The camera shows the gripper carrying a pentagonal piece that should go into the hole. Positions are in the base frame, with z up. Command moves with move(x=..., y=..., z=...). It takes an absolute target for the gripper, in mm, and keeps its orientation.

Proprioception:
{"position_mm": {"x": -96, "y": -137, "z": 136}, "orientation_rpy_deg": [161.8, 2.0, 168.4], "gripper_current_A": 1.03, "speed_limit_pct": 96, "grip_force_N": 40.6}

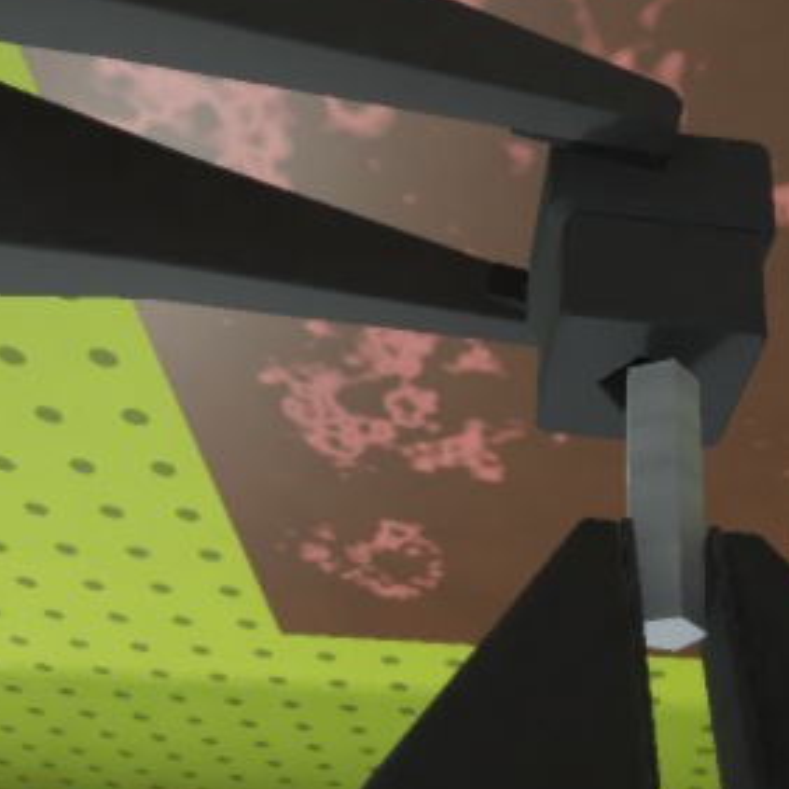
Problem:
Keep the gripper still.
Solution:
move(x=-96, y=-137, z=136)
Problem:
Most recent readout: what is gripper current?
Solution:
1.03 A
